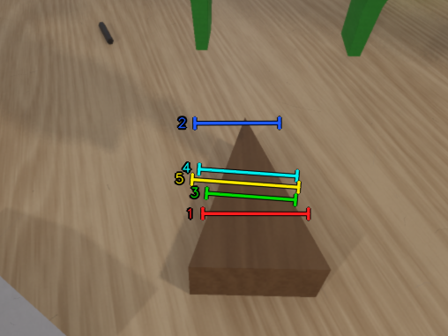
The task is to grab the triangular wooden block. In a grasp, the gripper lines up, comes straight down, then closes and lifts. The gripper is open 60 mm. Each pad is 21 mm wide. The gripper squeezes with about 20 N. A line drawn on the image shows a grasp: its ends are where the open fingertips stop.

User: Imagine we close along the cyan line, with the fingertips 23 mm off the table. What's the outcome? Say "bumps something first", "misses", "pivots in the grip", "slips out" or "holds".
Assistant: holds
